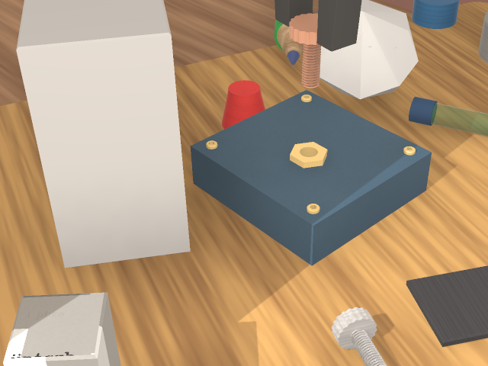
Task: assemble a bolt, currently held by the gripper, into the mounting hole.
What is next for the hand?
It's lined up and straight, so guide it straight in.
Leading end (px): (310, 84)
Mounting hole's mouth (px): (308, 151)
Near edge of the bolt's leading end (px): (310, 88)
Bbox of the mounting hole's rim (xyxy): [299, 146, 317, 157]
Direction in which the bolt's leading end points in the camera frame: [0.02, 0.81, 0.59]
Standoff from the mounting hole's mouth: 27 mm
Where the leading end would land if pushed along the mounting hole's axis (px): (308, 152)
